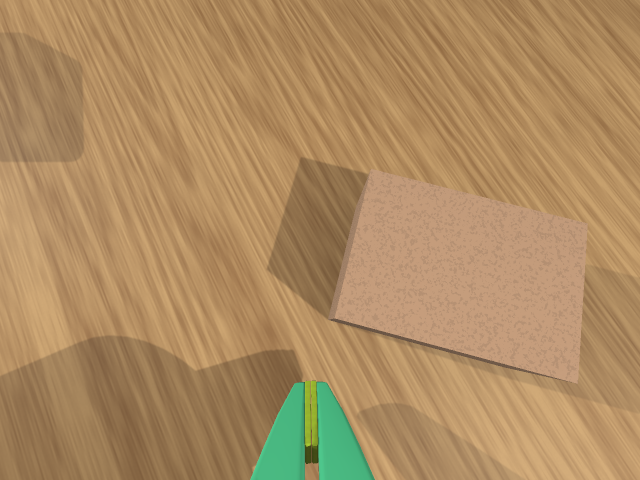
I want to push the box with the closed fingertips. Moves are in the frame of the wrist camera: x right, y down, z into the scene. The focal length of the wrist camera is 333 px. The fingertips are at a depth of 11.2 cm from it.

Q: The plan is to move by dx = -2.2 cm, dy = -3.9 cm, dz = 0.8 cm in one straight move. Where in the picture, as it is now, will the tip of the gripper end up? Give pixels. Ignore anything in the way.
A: [249, 272]

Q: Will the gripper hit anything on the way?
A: No.

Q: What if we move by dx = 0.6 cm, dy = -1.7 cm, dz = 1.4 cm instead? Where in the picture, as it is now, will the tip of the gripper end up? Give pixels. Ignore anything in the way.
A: [326, 328]

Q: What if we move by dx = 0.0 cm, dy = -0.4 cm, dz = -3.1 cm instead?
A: [307, 428]

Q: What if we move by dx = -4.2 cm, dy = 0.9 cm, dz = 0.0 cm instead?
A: [186, 415]
